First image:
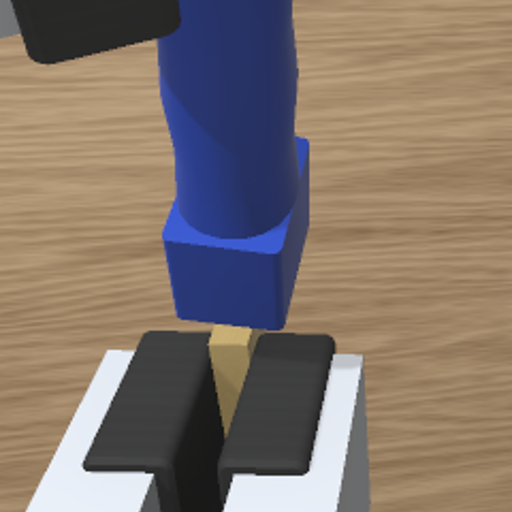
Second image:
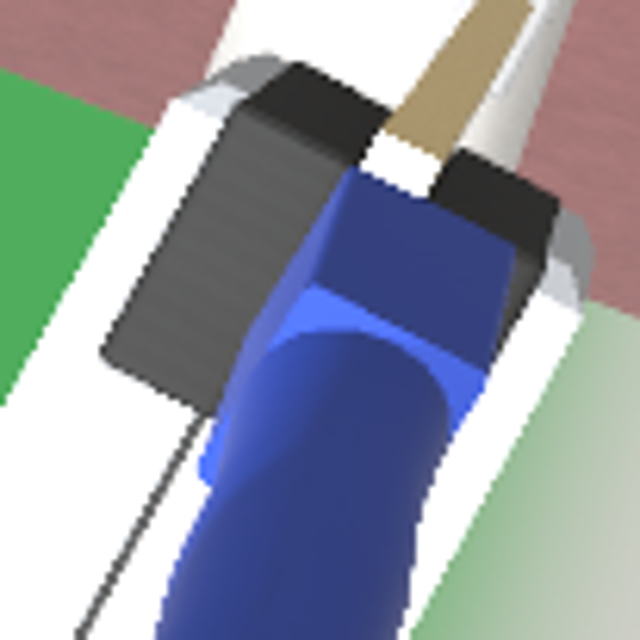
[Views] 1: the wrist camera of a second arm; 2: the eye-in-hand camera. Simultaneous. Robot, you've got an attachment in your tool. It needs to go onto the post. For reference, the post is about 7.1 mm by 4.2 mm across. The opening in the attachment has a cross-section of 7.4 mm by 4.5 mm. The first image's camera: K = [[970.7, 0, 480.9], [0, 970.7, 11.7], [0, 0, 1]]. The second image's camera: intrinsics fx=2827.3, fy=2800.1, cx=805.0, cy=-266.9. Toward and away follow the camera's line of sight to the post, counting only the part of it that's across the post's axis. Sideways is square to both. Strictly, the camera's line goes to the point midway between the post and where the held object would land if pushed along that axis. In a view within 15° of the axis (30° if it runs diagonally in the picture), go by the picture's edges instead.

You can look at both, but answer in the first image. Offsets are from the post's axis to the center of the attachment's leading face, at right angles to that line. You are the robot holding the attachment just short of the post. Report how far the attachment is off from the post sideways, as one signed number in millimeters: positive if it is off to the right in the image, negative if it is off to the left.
+1.9 mm

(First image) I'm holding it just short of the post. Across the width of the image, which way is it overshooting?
To the right.

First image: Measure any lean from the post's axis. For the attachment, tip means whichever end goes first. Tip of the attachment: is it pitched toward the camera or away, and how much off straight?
Away, 14.4°

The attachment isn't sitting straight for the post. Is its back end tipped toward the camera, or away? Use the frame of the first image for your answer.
Toward

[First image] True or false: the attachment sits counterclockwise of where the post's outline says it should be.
False.

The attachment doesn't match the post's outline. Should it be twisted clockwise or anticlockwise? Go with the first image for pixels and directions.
anticlockwise

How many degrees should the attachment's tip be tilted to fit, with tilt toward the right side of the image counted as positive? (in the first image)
1.8°

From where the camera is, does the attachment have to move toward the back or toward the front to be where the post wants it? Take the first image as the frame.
back

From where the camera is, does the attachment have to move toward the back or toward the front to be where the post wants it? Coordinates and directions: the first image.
back

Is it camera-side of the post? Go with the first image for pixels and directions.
Yes.
